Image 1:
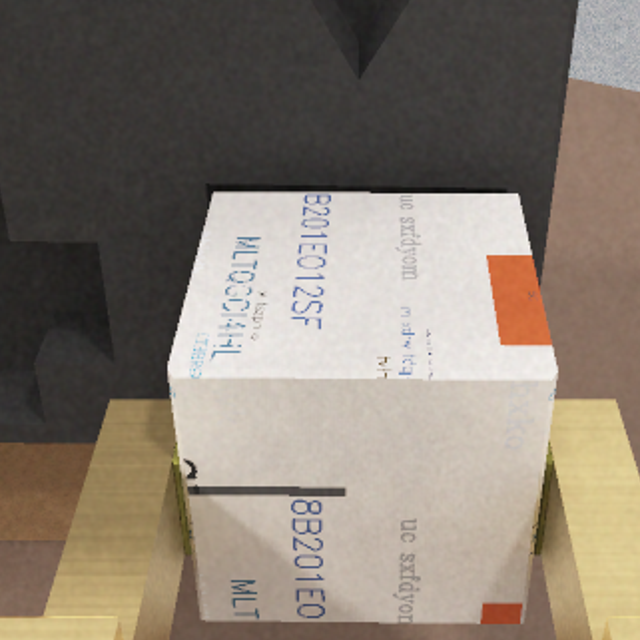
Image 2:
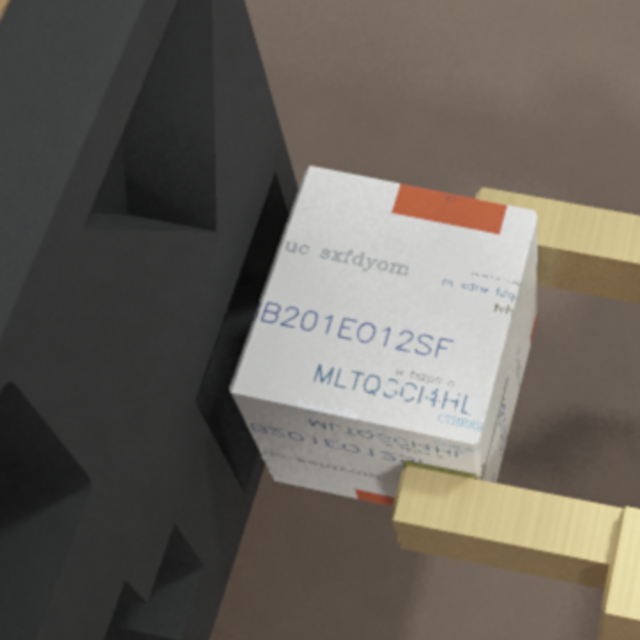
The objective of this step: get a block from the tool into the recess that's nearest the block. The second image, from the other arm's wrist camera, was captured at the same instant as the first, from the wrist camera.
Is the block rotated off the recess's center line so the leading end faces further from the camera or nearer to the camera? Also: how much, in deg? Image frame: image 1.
nearer, 1°
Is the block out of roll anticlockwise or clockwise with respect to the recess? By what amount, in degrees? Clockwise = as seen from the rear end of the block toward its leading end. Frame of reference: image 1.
anticlockwise, 1°
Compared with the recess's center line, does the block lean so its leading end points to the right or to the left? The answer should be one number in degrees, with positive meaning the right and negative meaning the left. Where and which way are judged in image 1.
1
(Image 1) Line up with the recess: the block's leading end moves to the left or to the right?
left
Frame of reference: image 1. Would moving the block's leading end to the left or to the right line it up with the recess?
left
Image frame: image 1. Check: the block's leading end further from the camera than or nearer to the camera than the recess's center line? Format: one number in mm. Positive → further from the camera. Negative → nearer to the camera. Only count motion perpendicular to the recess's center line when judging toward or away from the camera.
-3.8
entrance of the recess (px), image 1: [354, 309]
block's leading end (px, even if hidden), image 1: [365, 313]
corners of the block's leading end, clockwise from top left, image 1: [219, 193], [512, 195], [492, 416], [238, 414]
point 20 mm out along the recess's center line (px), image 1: [354, 372]
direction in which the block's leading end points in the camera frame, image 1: [0.01, -0.56, 0.83]
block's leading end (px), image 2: [287, 328]
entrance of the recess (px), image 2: [259, 338]
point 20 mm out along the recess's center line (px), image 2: [345, 355]
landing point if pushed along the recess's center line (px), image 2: [259, 322]
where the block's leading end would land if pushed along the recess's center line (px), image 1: [365, 293]
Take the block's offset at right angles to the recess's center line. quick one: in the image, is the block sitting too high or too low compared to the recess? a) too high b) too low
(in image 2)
a
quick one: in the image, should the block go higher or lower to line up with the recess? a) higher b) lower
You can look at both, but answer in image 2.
b
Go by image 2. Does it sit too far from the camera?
No.
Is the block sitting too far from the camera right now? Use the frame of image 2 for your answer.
No
